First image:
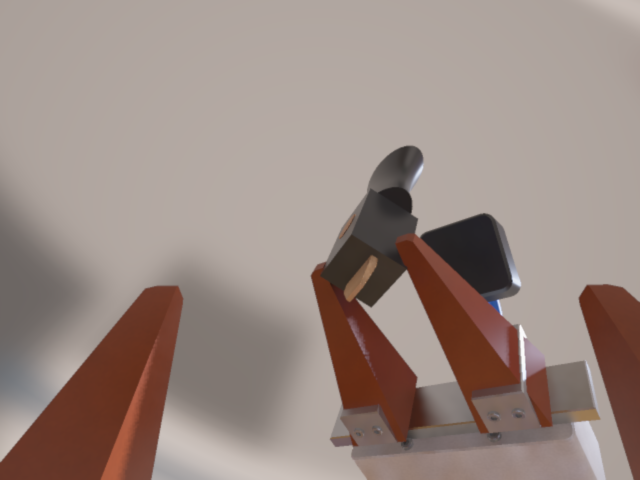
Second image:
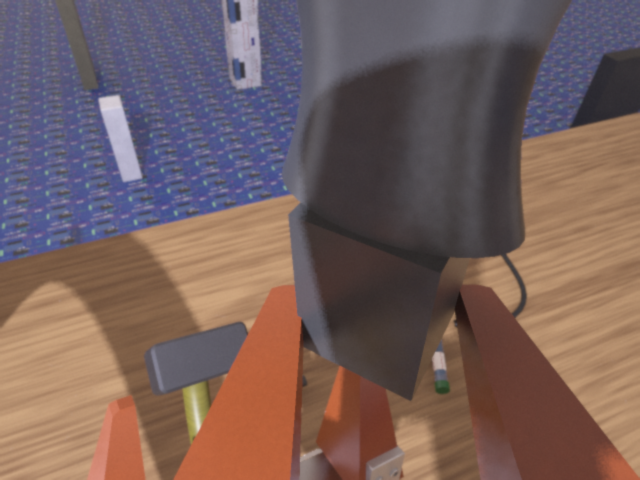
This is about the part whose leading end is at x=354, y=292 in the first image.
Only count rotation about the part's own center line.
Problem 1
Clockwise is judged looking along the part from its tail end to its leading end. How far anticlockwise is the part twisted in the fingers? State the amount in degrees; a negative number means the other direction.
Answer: -29.9
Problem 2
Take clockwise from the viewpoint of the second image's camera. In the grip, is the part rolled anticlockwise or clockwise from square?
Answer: clockwise
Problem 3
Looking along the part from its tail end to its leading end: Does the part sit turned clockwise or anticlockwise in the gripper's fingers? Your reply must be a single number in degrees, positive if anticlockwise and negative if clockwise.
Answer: -29.9
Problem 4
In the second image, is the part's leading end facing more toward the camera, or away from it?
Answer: away
